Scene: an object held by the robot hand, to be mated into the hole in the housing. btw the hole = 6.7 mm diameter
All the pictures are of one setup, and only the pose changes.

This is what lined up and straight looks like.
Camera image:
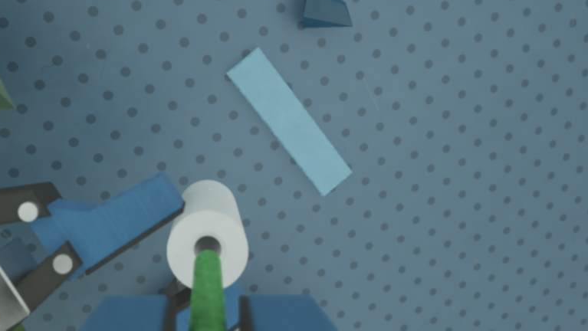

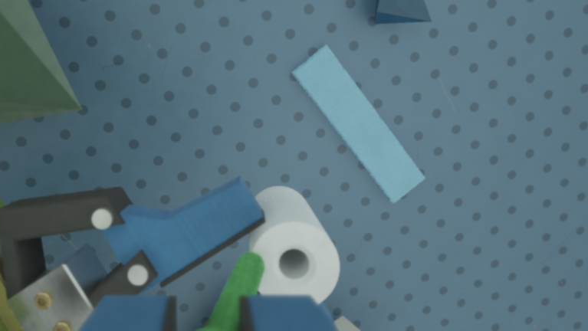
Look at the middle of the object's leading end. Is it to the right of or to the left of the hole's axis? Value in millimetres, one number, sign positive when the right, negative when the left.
-9.0
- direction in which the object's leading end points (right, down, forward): [0.22, -0.01, 0.98]

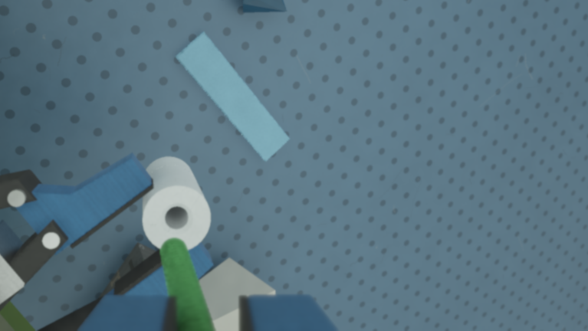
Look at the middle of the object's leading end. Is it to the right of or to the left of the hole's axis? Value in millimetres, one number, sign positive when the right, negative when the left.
-2.3
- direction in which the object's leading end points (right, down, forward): [-0.18, -0.11, 0.98]

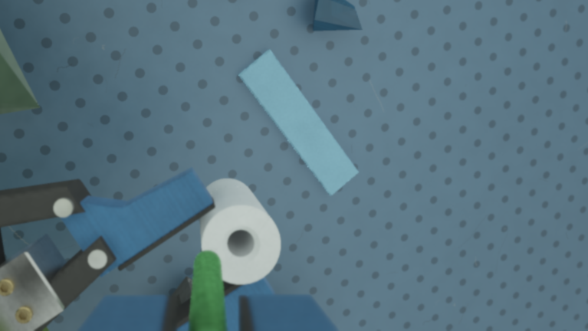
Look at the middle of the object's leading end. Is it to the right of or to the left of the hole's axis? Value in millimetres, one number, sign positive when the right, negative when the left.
-8.4
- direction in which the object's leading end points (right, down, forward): [0.00, -0.01, 1.00]

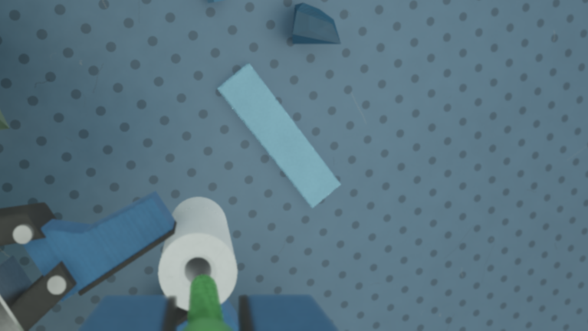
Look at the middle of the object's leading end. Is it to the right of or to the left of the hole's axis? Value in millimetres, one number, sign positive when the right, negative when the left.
1.3
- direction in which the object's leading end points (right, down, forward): [-0.02, 0.15, 0.99]

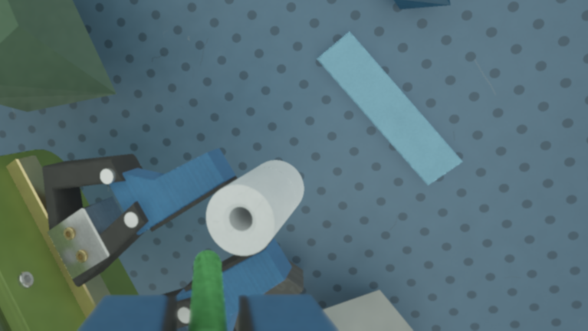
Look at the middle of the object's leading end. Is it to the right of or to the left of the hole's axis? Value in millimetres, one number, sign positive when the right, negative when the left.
0.6
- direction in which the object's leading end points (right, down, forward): [0.00, -0.01, 1.00]

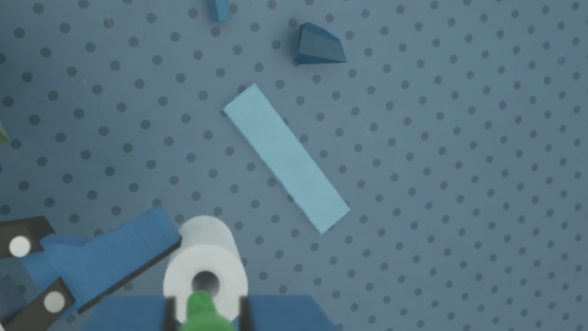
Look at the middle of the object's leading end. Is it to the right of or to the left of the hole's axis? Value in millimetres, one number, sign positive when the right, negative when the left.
-1.3
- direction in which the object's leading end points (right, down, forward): [-0.04, 0.25, 0.97]

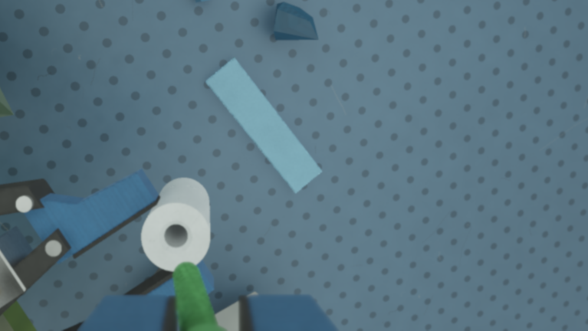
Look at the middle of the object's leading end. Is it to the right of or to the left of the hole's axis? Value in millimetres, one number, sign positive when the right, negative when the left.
4.1
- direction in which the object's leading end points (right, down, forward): [-0.11, 0.06, 0.99]
